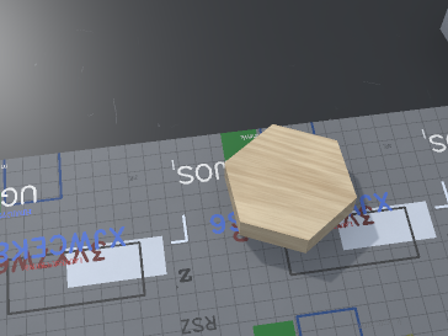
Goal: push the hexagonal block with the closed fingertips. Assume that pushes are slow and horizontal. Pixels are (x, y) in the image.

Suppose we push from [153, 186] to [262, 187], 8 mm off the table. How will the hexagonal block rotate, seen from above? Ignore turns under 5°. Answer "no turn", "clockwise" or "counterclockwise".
no turn
